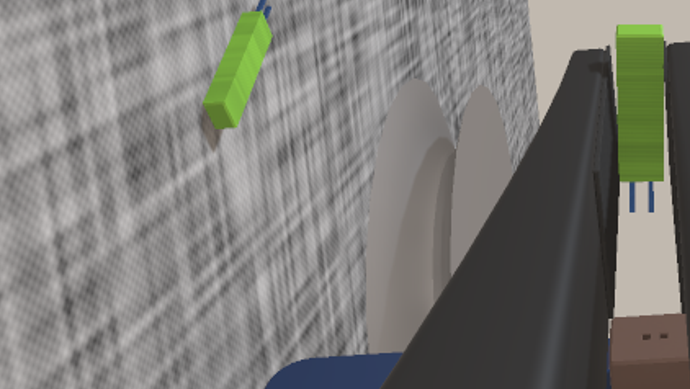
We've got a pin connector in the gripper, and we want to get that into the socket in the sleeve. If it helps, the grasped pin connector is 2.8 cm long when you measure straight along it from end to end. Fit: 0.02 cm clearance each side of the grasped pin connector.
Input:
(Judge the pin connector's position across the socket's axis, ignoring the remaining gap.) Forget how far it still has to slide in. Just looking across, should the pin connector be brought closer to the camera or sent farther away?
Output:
farther away
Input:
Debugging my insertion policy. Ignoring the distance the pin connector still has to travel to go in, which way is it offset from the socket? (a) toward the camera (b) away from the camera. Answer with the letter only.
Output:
a
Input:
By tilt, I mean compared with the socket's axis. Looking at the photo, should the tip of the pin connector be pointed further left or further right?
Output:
It should be pointed further right.
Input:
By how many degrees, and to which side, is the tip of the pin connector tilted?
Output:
4° to the left
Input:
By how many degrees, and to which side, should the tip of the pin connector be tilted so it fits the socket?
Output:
4° to the right
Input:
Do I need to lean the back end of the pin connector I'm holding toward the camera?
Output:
No.
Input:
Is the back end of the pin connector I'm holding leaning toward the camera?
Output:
Yes.
